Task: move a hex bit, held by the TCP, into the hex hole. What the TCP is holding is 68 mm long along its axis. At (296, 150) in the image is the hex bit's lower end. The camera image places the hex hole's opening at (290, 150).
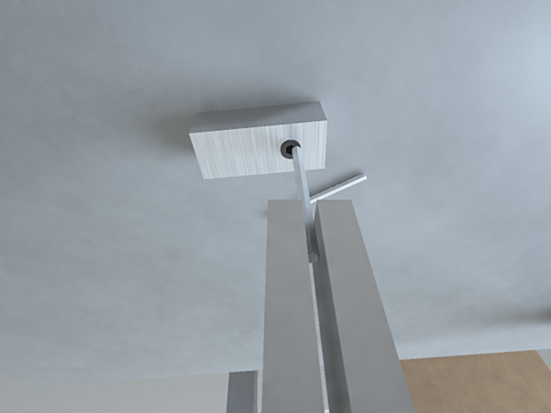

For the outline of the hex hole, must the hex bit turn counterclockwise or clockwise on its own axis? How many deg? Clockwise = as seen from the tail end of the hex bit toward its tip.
Can't tell exactly from this view: probably between 1° clockwise and 27° counterclockwise. I'd look again from closer, or from another side.
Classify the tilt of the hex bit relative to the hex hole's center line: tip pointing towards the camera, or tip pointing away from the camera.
Away
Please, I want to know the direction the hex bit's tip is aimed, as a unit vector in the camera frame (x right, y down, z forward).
[0.01, -0.58, 0.81]
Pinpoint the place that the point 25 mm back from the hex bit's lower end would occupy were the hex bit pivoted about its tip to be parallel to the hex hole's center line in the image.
(302, 183)
